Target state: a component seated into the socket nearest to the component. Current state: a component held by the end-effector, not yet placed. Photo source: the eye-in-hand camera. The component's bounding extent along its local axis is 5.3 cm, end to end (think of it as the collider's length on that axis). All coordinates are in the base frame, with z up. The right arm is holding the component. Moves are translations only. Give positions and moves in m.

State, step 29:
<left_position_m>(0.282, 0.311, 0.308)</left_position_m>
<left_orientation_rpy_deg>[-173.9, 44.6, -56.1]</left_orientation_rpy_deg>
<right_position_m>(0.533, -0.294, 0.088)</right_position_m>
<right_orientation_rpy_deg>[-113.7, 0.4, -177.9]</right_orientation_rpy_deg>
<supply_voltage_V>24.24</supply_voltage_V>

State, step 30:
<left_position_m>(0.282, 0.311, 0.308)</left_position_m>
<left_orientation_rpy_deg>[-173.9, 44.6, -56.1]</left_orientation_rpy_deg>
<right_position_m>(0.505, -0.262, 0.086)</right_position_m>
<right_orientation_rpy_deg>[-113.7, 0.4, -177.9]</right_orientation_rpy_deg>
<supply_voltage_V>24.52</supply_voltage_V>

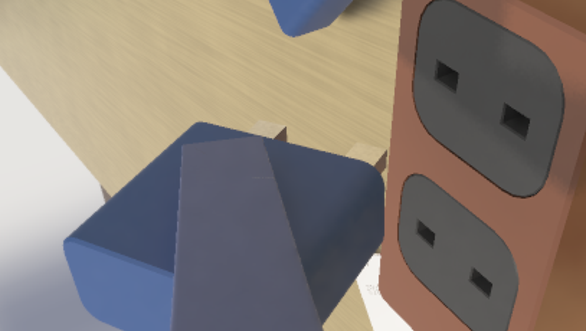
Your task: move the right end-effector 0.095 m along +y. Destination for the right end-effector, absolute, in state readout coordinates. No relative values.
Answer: (0.505, -0.167, 0.086)

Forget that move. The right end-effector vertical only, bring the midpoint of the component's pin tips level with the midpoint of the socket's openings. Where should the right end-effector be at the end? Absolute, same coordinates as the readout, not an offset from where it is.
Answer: (0.505, -0.262, 0.046)
